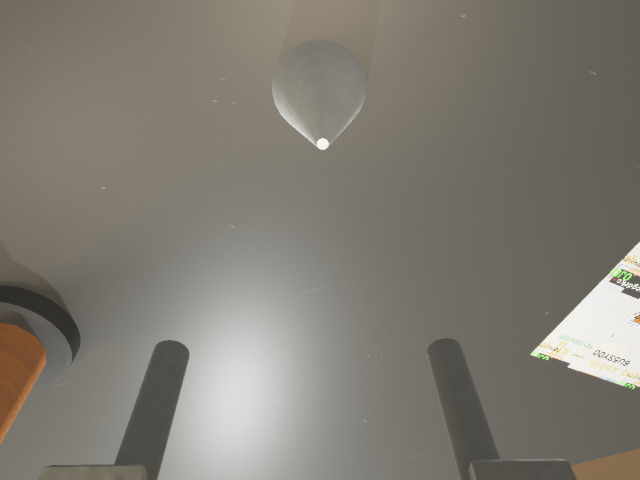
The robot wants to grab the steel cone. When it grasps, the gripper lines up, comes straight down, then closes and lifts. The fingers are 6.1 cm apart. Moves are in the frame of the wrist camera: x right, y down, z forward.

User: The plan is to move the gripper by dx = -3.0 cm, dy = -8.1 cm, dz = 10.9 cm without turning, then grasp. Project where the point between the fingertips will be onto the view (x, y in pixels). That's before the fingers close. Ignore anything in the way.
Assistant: [251, 130]

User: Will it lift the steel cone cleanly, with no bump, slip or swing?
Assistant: No.

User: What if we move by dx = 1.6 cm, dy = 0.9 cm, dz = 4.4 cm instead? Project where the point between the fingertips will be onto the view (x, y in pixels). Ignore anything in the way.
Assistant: [356, 347]

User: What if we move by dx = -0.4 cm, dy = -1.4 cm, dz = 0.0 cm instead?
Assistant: [292, 296]
